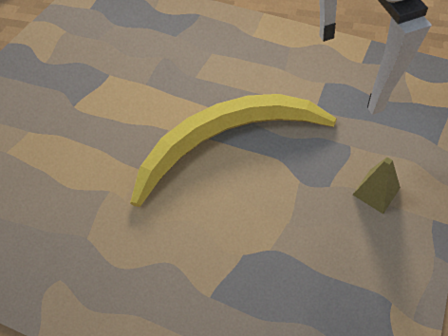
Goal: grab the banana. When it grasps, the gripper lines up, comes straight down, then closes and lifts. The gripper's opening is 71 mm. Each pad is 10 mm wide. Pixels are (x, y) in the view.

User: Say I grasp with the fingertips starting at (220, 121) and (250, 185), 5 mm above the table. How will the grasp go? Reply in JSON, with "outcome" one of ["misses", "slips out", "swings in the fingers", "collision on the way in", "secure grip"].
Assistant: {"outcome": "collision on the way in"}
